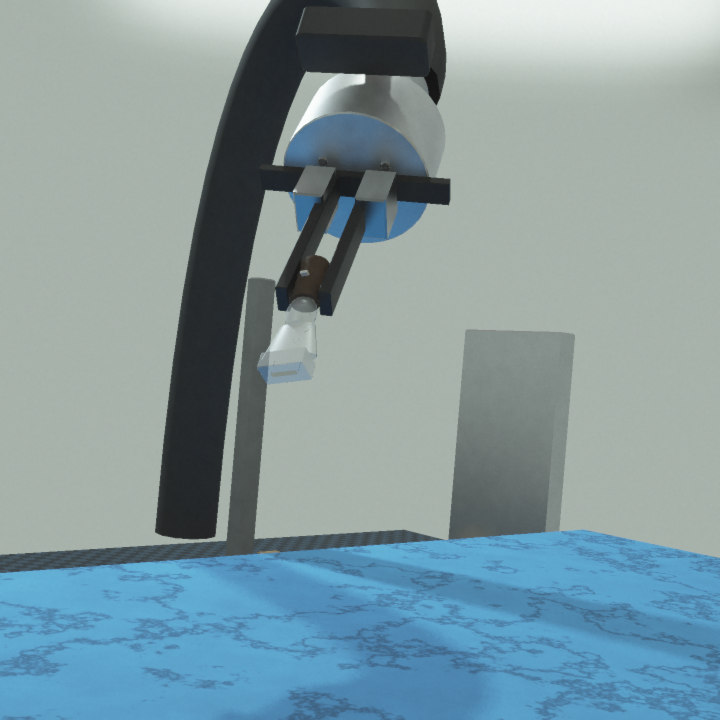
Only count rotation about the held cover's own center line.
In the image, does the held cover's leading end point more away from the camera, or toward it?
toward
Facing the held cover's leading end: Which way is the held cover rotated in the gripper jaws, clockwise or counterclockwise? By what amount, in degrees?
counterclockwise, 16°
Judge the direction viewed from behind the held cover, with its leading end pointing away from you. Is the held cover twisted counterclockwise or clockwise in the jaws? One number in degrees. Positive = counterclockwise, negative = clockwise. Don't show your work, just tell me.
-16
